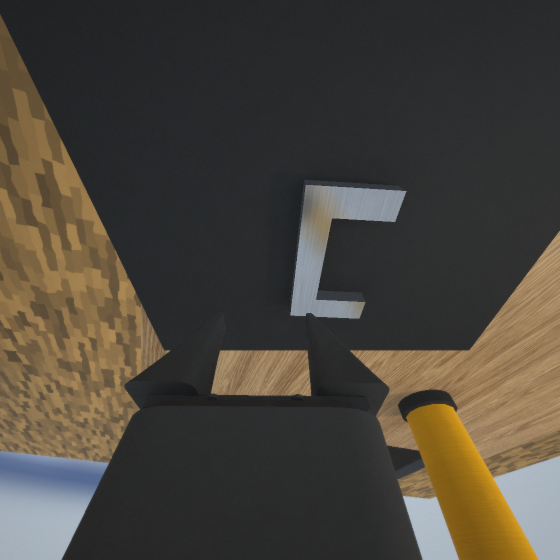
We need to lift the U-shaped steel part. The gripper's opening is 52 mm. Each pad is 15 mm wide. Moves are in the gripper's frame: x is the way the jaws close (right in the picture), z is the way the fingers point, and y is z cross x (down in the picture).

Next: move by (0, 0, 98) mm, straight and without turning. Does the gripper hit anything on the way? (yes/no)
yes

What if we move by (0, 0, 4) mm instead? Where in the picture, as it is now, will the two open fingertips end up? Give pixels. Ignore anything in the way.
(226, 315) and (305, 315)

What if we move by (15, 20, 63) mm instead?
(257, 284) and (314, 285)

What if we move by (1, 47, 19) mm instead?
(238, 343) and (301, 343)

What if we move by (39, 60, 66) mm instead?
(283, 314) and (333, 314)

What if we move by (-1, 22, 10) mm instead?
(229, 330) and (300, 331)

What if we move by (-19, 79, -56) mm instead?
(194, 468) and (274, 469)

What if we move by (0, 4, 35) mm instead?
(234, 291) and (301, 291)

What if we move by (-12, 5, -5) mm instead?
(205, 331) and (286, 331)
